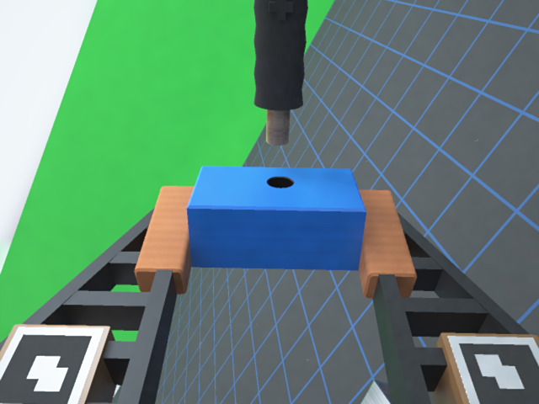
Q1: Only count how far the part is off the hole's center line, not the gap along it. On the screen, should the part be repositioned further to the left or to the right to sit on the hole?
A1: It should be repositioned further to the right.

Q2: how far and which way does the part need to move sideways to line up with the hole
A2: 1.0 mm right

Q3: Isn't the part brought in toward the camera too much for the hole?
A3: No
